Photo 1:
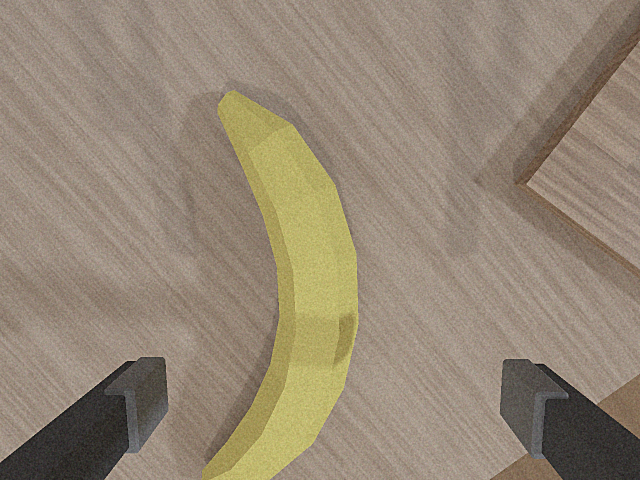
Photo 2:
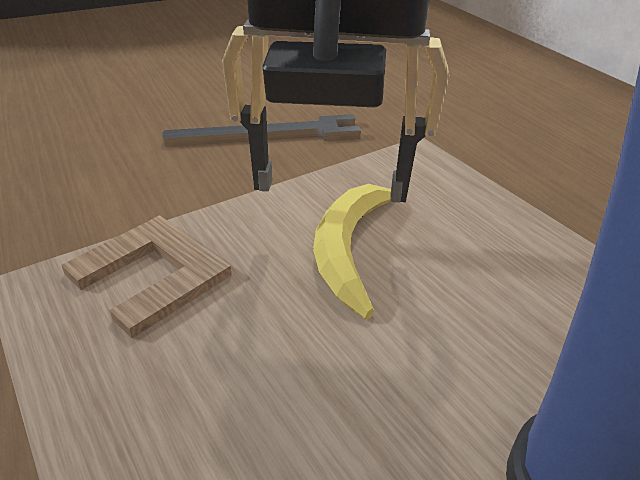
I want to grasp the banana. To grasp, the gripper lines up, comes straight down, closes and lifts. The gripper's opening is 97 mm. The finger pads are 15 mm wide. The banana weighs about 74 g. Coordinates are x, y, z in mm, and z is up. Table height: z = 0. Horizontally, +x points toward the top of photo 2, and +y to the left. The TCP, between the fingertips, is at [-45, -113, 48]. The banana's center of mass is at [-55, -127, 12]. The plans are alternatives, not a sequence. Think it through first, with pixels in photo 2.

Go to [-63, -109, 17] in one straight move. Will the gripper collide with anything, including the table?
Path of the gripper's tip: [330, 191] to [324, 234]
Height above the table: 48 mm to 17 mm
Nothing is in the way.
Answer: No.

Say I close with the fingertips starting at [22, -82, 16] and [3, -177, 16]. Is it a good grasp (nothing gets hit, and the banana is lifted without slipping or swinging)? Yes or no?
Open fingertips: [294, 178] and [398, 191]
Their height above the table: 16 mm
Way in: clear.
The fingers overlap it by 6 mm from their tips.
They meet a corner or a slope.
That's too steep for friction to hold.
Answer: No
